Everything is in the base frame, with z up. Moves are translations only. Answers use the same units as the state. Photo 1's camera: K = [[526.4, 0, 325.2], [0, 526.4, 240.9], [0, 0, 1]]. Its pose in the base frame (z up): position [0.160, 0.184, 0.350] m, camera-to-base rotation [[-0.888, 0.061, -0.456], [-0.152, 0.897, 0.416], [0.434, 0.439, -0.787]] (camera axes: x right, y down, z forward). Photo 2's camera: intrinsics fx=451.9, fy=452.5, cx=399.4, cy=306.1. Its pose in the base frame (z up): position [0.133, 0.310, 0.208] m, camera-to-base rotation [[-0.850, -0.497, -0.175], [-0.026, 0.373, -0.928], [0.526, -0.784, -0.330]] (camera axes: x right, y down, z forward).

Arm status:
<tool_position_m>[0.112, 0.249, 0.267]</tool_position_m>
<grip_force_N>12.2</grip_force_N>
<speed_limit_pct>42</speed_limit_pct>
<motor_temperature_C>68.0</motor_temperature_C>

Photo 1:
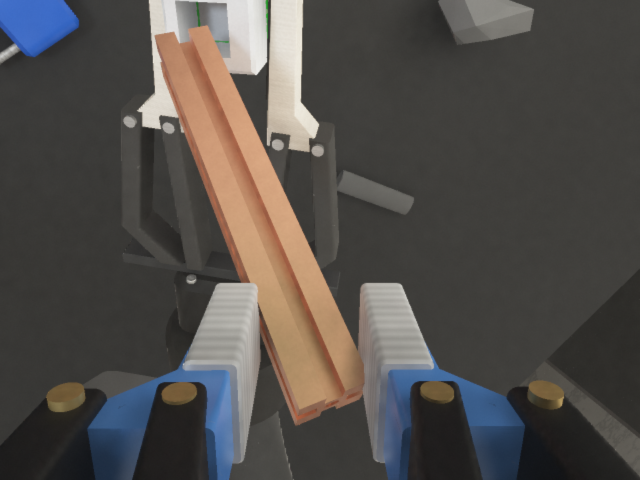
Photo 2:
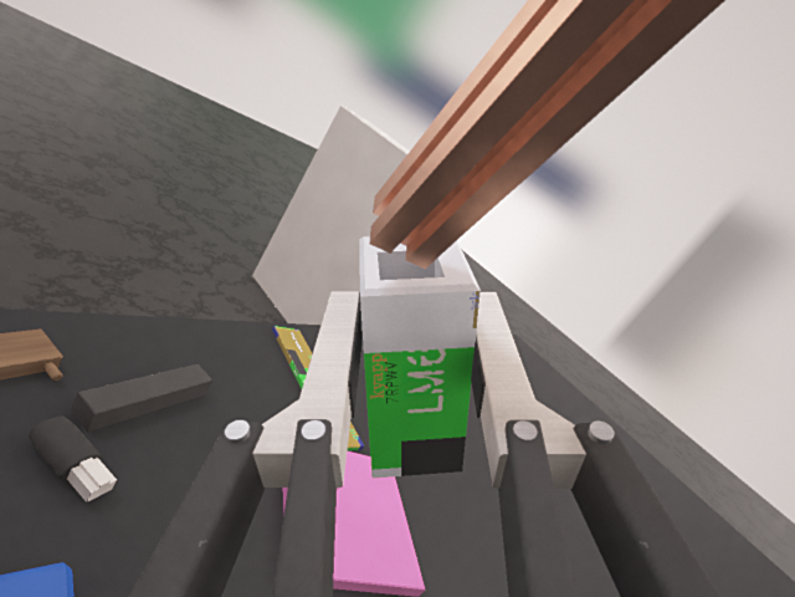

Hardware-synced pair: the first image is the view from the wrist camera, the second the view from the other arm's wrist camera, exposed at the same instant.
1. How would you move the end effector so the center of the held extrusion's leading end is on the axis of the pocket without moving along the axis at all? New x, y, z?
[0.111, 0.245, 0.269]
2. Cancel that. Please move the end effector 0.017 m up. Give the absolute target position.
[0.112, 0.249, 0.284]
